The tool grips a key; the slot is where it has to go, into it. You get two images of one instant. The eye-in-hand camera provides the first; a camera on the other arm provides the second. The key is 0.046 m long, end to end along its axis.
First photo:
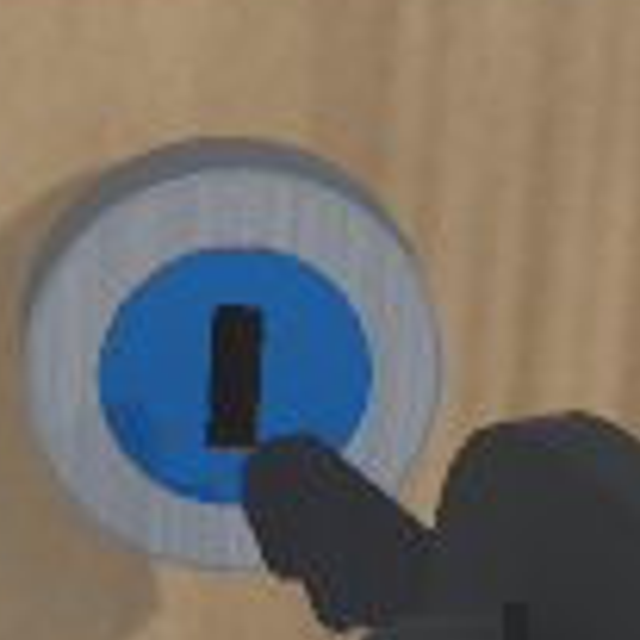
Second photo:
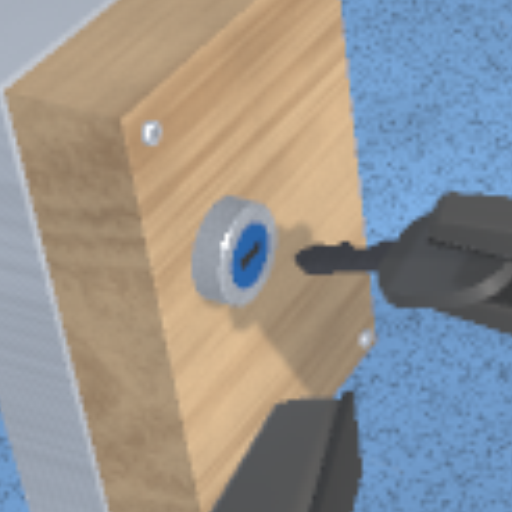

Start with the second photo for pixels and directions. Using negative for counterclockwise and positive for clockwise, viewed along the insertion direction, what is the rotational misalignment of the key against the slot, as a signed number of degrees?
-4°
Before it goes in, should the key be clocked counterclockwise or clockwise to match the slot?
clockwise
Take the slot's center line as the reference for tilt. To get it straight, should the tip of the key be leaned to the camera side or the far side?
Lean it 12° to the camera side.
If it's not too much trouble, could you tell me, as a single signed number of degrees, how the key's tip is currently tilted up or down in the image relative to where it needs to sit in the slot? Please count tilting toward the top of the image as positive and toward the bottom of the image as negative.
-13°
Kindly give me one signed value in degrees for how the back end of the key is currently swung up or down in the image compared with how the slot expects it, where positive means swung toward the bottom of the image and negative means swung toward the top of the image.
-13°
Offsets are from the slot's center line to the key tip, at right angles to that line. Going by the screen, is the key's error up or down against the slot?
The error is up on the screen.
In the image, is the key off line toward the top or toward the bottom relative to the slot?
Toward the top
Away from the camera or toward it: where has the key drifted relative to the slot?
Away from it
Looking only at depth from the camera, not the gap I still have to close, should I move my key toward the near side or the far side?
Toward the near side.
